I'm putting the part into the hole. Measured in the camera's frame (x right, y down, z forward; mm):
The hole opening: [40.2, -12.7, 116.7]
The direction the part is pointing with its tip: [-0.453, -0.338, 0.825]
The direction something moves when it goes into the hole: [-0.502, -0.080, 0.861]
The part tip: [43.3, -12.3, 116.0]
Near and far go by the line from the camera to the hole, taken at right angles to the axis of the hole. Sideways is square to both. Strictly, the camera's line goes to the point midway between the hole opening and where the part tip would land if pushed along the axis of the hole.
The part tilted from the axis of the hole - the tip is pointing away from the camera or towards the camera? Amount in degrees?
2 degrees away
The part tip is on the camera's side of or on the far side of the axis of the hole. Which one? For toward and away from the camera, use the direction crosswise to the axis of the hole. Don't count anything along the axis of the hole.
far side
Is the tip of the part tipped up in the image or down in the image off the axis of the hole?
up
